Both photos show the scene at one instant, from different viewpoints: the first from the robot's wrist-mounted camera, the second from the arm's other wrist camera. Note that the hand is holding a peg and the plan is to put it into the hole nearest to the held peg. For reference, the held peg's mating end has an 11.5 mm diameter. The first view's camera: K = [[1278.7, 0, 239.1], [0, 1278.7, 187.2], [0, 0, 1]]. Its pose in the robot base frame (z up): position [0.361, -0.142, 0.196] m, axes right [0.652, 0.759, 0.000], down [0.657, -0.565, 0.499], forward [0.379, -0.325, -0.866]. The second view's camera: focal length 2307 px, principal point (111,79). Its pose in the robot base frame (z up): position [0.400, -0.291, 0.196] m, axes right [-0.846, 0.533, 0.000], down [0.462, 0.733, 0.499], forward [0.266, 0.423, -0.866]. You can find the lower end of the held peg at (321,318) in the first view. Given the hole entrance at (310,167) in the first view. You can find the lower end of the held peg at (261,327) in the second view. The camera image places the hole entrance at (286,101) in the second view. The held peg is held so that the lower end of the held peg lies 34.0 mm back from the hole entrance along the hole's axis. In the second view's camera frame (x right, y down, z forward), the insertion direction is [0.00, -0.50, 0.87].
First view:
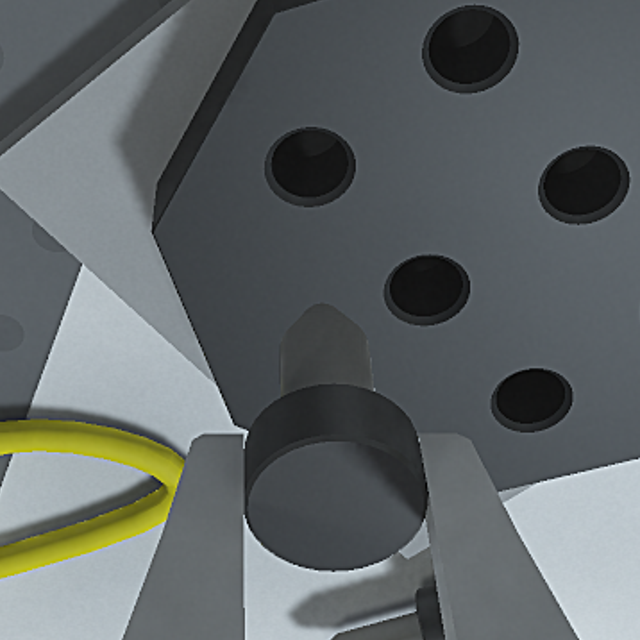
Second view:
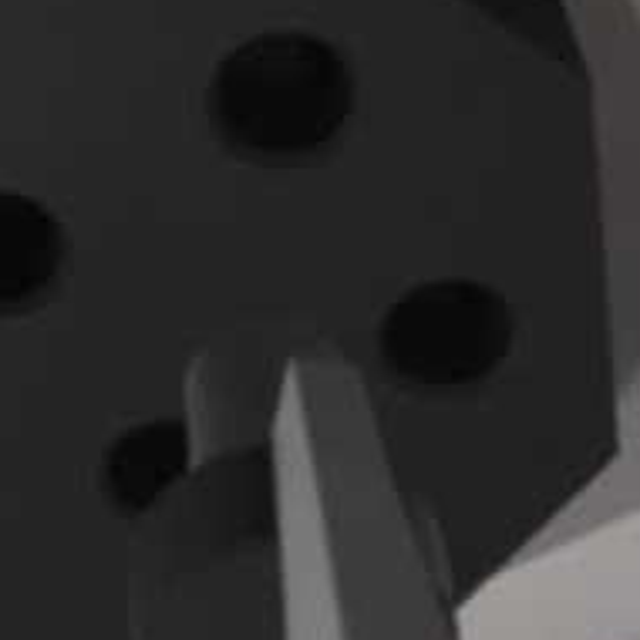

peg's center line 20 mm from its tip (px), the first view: (329,416)
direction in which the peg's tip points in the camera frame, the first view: [0.01, -0.50, 0.87]
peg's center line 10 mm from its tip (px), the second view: (269,410)
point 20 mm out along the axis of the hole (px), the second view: (302,228)
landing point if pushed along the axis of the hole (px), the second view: (239,96)
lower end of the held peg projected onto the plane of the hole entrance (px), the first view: (309,190)
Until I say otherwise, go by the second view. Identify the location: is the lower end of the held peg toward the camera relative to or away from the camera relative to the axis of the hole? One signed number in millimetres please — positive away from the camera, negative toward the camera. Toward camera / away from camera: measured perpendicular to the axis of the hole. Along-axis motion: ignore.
-1
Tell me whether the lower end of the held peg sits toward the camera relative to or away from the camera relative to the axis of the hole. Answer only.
toward
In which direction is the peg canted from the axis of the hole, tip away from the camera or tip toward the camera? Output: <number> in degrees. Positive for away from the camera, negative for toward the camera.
1
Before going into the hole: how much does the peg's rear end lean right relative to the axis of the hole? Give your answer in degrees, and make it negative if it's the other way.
0
